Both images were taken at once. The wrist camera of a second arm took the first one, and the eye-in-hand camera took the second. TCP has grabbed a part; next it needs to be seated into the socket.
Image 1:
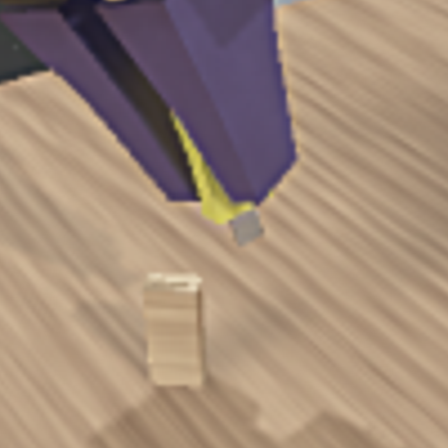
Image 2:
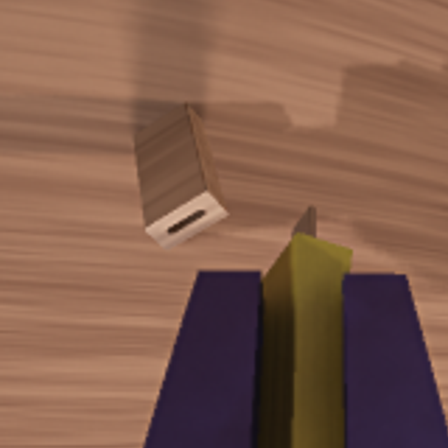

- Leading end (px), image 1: (251, 240)
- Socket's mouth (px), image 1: (171, 283)
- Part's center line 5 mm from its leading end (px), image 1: (243, 217)
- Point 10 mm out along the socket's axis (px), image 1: (168, 240)
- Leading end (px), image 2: (303, 219)
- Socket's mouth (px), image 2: (186, 221)
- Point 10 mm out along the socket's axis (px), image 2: (196, 272)
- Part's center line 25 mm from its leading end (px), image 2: (300, 399)
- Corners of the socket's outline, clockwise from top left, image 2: (165, 230), (202, 207), (207, 213), (171, 235)
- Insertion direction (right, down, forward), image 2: [-0.26, -0.78, 0.56]
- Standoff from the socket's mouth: 11.2 mm
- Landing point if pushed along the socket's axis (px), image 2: (283, 165)
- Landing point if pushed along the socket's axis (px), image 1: (253, 288)

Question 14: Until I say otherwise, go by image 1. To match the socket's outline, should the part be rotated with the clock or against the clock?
with

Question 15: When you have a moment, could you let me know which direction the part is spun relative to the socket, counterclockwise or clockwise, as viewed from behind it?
Counterclockwise

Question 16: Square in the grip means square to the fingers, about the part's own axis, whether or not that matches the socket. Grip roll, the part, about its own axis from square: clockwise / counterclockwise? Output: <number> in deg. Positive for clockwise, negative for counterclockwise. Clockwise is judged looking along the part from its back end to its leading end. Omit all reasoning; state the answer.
24.3

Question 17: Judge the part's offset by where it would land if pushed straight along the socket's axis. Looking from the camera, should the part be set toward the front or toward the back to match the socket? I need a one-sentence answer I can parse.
It should be set toward the back.

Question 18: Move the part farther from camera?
Yes

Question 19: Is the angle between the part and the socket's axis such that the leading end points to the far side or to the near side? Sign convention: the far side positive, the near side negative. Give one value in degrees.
-5.2

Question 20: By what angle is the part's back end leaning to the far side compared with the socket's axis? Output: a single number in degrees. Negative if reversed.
5.2

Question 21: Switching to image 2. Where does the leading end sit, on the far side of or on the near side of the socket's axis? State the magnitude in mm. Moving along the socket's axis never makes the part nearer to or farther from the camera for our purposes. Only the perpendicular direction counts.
Near side, 5.2 mm

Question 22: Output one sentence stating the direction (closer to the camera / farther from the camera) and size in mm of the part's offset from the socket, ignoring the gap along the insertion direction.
The part is 5.2 mm closer to the camera.

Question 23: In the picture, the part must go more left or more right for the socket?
More left
